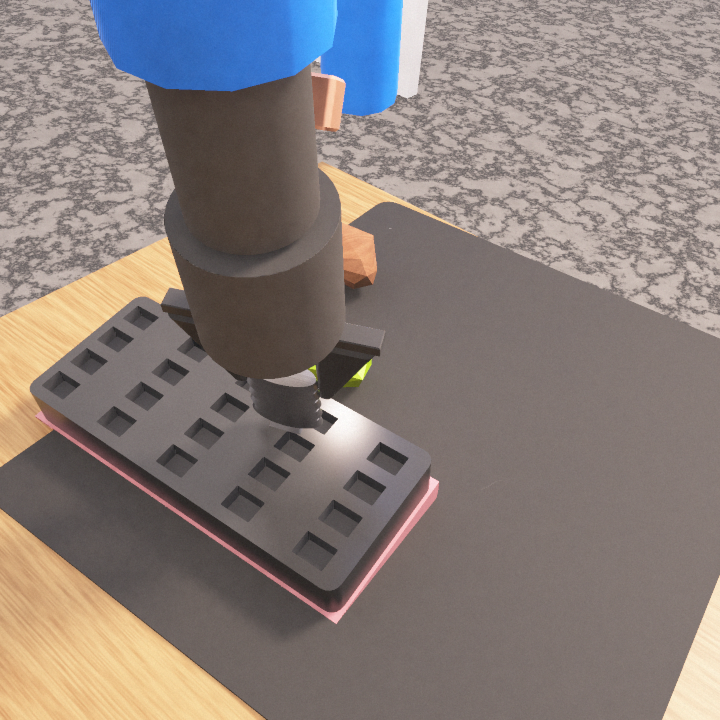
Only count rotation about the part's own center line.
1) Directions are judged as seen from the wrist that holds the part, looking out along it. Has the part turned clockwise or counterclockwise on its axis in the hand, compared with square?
Clockwise
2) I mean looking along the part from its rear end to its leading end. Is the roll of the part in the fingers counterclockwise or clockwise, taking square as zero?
Clockwise
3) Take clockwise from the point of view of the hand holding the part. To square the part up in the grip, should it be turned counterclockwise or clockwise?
Counterclockwise
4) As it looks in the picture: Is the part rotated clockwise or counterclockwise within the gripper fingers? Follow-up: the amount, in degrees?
Clockwise, 4 degrees
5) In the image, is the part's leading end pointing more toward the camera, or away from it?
Away
